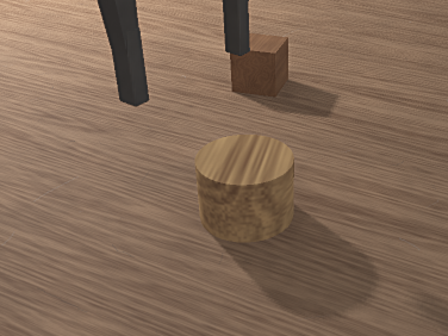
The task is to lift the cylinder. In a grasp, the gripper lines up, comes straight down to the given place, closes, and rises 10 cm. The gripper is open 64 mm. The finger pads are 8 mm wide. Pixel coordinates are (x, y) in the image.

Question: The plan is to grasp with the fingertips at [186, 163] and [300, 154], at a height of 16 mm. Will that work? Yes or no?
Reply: No
